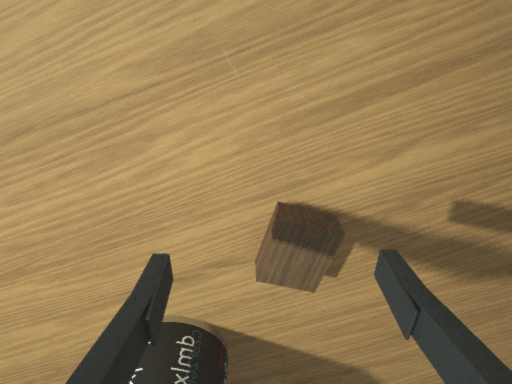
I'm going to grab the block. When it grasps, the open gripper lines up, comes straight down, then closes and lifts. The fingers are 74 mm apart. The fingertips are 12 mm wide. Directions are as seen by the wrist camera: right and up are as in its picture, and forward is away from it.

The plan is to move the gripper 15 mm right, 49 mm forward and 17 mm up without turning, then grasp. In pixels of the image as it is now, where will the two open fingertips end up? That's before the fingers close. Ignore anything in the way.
[226, 210] and [370, 208]

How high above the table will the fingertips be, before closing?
6 mm

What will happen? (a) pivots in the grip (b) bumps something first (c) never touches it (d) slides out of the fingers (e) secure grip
d

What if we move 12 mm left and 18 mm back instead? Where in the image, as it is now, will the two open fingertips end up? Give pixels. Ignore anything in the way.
[117, 280] and [361, 275]

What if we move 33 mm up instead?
[171, 174] and [376, 171]

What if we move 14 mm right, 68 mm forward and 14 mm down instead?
[226, 264] and [356, 261]

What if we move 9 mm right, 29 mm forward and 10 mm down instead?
[207, 273] and [371, 270]

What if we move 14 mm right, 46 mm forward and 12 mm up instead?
[223, 220] and [369, 218]

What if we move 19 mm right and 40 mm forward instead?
[233, 247] and [385, 244]

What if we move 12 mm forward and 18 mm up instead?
[179, 214] and [365, 211]
